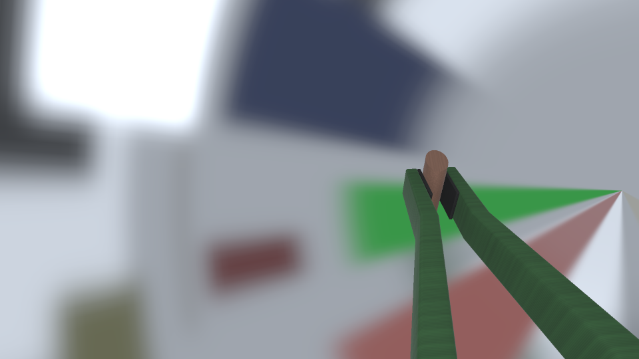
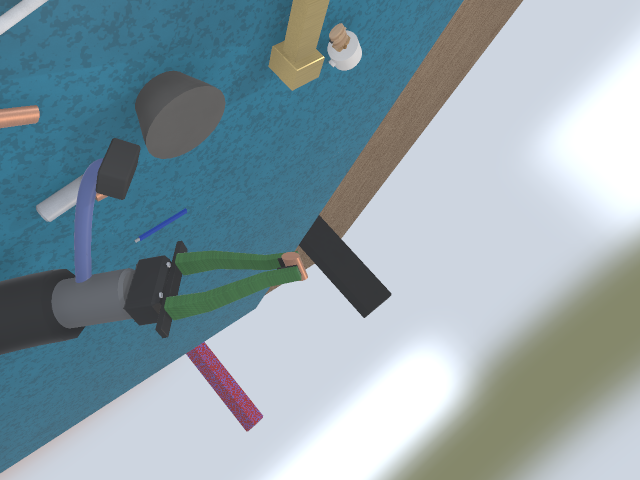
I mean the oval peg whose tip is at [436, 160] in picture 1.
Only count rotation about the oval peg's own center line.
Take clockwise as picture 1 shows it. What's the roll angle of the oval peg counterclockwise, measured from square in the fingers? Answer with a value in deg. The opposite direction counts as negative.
-12
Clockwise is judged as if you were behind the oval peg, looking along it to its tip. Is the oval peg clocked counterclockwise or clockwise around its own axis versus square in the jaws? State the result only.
Counterclockwise
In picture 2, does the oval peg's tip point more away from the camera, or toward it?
Toward
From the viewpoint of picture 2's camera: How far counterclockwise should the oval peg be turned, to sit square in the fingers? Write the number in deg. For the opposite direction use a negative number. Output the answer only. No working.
12
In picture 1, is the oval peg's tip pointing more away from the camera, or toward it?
Toward
